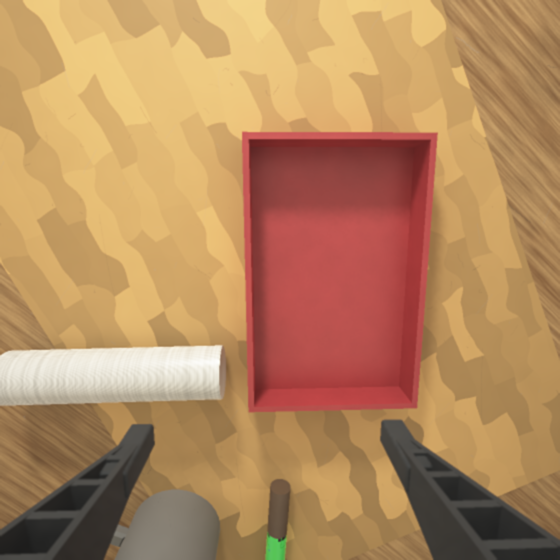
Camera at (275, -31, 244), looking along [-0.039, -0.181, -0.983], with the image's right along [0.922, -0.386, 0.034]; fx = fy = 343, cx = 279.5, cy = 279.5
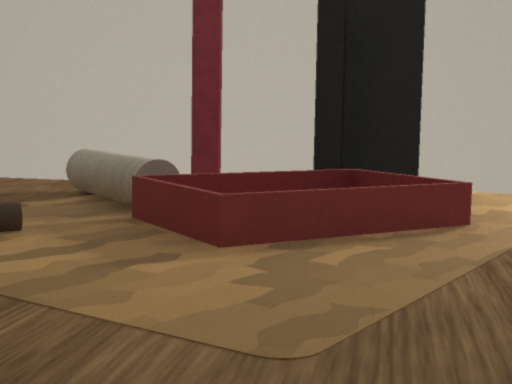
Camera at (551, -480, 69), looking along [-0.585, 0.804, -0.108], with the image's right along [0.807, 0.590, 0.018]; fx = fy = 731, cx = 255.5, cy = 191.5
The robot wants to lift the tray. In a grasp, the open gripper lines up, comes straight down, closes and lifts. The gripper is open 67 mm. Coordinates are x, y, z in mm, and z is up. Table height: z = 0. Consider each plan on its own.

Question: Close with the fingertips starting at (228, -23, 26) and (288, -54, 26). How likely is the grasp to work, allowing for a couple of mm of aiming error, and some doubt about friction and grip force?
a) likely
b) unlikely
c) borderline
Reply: c

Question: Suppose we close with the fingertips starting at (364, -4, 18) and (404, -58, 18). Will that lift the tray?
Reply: No

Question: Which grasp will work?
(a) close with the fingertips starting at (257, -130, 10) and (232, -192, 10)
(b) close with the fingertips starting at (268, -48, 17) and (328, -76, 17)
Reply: (a)

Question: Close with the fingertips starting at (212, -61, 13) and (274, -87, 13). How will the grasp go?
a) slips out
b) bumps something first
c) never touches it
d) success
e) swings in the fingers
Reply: d
